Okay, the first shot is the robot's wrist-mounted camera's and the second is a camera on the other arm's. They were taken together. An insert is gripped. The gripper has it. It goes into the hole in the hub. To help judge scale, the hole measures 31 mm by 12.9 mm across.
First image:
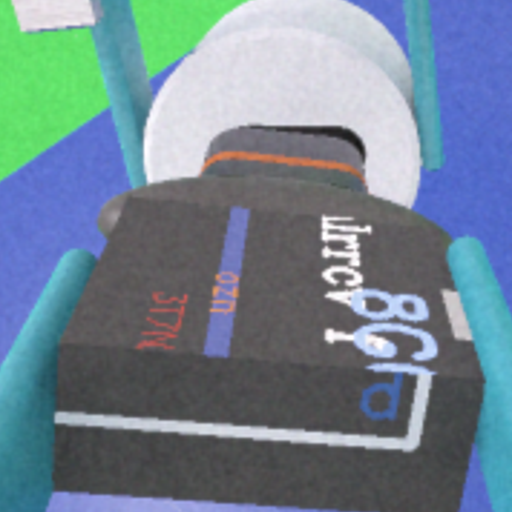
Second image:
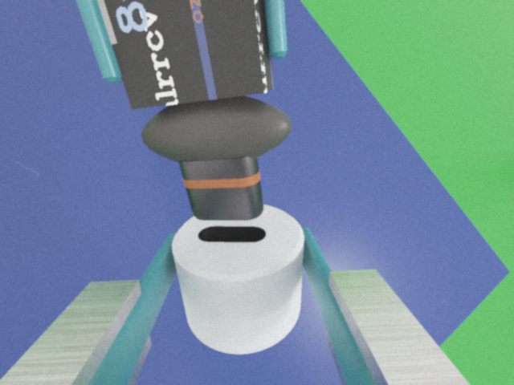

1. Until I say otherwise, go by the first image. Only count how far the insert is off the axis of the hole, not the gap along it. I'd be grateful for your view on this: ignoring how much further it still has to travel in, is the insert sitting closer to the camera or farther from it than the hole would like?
closer
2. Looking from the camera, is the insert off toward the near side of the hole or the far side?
Near side
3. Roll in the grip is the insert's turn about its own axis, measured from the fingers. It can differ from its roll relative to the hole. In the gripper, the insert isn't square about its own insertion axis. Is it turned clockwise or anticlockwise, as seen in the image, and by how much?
clockwise, 8°
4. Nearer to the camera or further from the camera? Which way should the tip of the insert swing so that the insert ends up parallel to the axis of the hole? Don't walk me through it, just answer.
Nearer
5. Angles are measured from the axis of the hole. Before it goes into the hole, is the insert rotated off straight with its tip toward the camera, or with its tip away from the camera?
It's rotated with its tip away from the camera.
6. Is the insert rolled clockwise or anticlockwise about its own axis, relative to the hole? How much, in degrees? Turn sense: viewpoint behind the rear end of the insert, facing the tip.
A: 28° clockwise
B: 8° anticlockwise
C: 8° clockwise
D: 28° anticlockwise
C
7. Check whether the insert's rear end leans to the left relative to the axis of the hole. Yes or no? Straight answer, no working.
No
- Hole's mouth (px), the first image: (293, 154)
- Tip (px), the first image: (285, 160)
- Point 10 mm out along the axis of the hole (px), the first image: (287, 171)
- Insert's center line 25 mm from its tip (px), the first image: (282, 213)
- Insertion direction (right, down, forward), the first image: [0.03, -0.30, 0.95]
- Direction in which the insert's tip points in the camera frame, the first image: [-0.07, -0.30, 0.95]
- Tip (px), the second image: (228, 212)
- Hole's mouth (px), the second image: (231, 233)
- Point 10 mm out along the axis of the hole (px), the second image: (230, 214)
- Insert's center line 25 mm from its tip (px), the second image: (216, 155)
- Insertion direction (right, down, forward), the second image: [0.03, 0.91, 0.42]
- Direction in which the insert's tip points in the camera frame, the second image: [0.13, 0.90, 0.41]
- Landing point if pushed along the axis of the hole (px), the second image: (230, 238)
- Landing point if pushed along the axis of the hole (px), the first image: (292, 139)
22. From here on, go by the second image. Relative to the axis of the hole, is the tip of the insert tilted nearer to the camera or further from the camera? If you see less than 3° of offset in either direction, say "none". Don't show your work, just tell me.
none
